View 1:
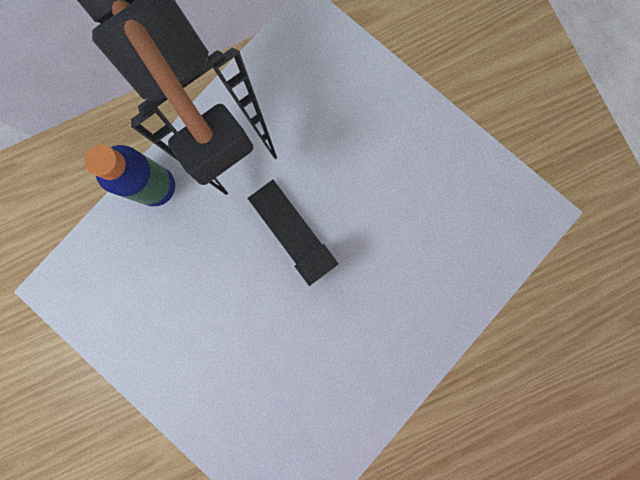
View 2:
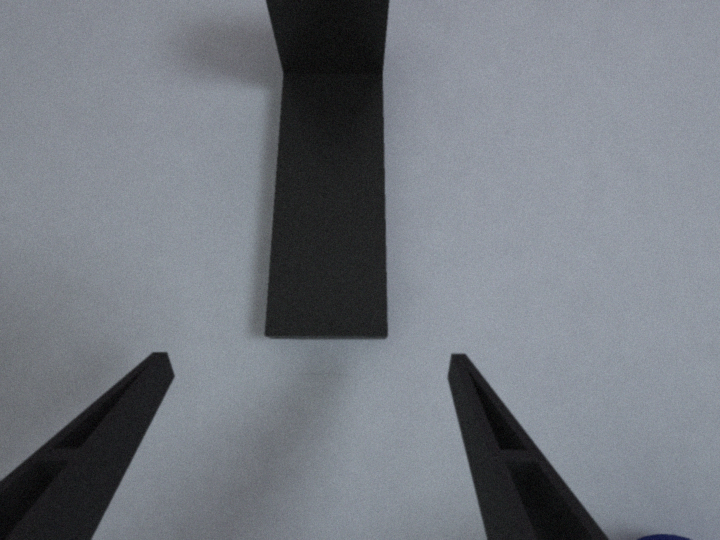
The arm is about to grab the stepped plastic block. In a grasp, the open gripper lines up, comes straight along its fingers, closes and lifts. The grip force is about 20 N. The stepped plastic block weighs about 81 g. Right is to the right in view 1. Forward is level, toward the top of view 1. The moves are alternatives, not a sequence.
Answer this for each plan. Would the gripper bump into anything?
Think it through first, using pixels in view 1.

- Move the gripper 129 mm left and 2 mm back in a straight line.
Path of the gripper's tip: (251, 175) to (130, 176)
Height above the table: 38 mm to 38 mm
After 37 mm, a finger hits the bottle at (142, 157).
Answer: Yes

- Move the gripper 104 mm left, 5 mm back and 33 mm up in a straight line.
Path of the gripper's tip: (251, 175) to (137, 171)
Height above the table: 38 mm to 72 mm
After 48 mm, a finger hits the bottle at (110, 148).
Answer: Yes

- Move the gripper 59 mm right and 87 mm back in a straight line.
Path of the gripper's tip: (251, 175) to (305, 257)
Height above the table: 38 mm to 38 mm
Nothing is in the way.
Answer: No

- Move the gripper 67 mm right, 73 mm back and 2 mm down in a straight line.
Path of the gripper's tip: (251, 175) to (313, 243)
Height above the table: 38 mm to 36 mm
Nothing is in the way.
Answer: No

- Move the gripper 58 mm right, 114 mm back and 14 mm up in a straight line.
Path of the gripper's tip: (251, 175) to (304, 283)
Height above the table: 38 mm to 52 mm
After 106 mm, a finger hits the stepped plastic block at (321, 246).
Answer: Yes
